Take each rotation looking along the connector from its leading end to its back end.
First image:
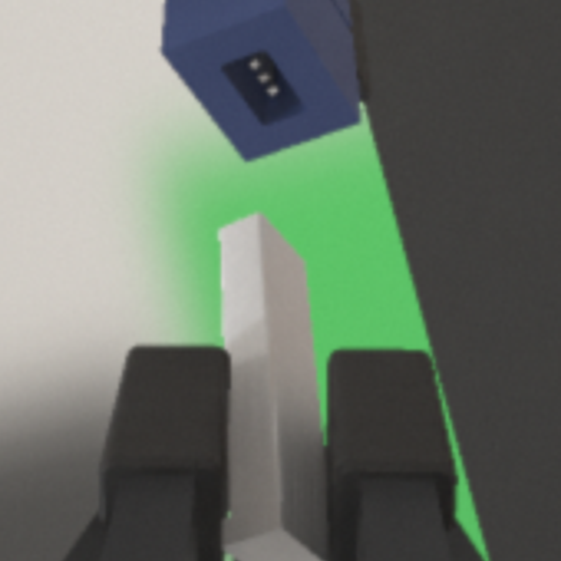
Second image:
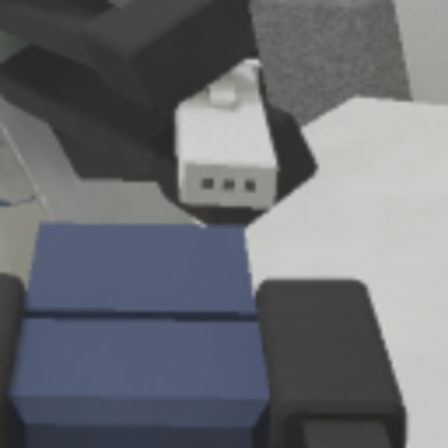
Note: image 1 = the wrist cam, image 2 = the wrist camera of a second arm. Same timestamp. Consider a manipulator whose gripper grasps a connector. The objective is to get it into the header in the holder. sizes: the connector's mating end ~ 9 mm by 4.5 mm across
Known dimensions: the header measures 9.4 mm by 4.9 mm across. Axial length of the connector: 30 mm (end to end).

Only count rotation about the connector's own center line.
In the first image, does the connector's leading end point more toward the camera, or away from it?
Away

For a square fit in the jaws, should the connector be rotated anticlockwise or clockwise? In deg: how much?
Anticlockwise, 29 deg
